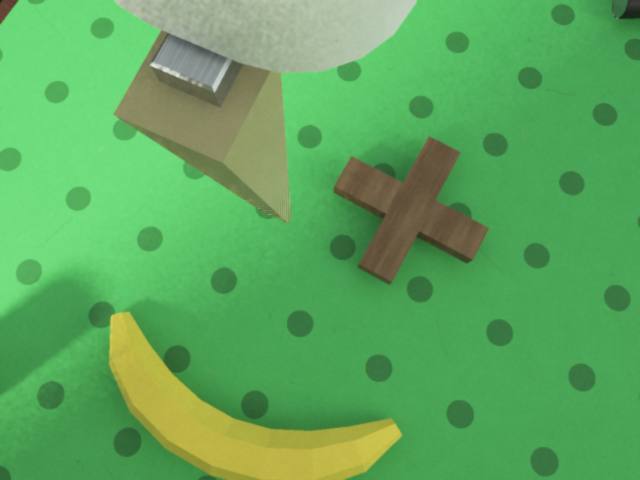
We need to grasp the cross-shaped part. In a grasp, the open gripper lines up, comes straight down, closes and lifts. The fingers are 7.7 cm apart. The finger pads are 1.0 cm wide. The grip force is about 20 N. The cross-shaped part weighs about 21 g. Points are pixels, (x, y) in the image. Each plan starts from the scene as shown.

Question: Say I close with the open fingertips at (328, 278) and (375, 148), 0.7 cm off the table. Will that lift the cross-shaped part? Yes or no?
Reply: Yes

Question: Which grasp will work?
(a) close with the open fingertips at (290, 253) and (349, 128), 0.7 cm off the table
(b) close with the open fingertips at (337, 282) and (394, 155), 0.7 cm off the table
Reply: (b)

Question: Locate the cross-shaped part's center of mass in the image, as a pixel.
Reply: (409, 209)
